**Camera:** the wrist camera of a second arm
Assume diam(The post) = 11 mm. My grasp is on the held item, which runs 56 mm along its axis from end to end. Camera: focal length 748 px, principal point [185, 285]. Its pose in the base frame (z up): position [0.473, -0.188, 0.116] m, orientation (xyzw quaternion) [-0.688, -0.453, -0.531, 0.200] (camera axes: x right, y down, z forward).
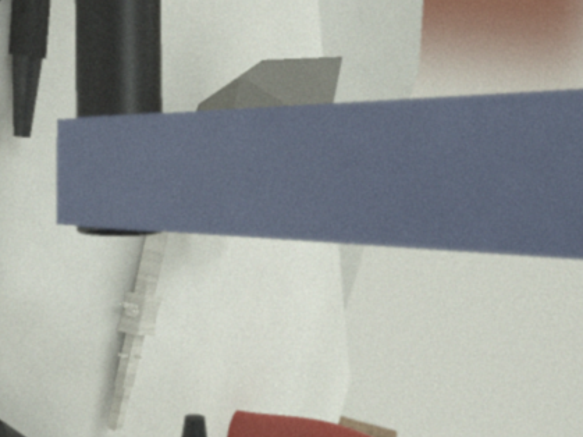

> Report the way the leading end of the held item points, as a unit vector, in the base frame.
[0.81, -0.54, 0.23]
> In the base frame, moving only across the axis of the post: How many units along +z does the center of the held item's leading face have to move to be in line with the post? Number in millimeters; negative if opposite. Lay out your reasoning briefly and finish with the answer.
Move right ≈ 12.6 mm, along [0.06, 0.43, 0.90]
Move to the far side ≈ -5.1 mm, along [0.45, 0.79, -0.41]
z: 12.6 × 0.9 + -5.1 × -0.41 = 13.4 mm
Final answer: 13.4
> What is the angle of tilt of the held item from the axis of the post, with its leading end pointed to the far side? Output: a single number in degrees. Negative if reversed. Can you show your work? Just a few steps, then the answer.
If it were straight, the held item would be seen about 88° from end-on
It's seen about 97° from end-on
Its tail end leans 97 - 88 = 9° to the far side, so its leading end points to the near side
Final answer: -9
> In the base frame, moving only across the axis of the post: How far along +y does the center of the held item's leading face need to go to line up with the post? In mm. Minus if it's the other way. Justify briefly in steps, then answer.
Move right ≈ 12.6 mm, along [0.06, 0.43, 0.90]
Move to the far side ≈ -5.1 mm, along [0.45, 0.79, -0.41]
y: 12.6 × 0.43 + -5.1 × 0.79 = 1.4 mm
Final answer: 1.4
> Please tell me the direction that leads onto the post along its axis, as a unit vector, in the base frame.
[0.89, -0.43, 0.14]
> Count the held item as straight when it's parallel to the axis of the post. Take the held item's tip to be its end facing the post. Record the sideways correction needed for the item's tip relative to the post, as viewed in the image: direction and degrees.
Left, 2°
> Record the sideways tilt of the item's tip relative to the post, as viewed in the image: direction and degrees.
Right, 2°
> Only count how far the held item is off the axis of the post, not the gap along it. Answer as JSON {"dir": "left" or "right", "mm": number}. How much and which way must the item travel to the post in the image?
{"dir": "right", "mm": 12.6}
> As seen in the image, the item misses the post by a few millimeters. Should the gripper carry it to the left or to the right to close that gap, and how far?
To the right, 12.6 mm
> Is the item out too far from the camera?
Yes
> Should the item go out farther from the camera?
No
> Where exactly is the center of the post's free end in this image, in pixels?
[194, 416]
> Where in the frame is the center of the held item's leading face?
[120, 232]
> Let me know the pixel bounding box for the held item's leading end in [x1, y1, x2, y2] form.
[76, 227, 164, 237]
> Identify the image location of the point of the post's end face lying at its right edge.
[205, 416]
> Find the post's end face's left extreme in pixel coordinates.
[184, 416]
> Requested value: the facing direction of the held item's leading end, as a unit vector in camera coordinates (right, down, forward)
[0.01, 1.00, -0.04]
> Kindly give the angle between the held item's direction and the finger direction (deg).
93 deg
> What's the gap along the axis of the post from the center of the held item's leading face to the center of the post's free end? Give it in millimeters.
28.9 mm
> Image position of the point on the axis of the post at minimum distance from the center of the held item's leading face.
[200, 235]
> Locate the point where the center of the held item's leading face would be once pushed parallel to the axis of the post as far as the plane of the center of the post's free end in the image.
[117, 406]
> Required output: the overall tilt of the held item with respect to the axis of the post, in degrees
9 deg
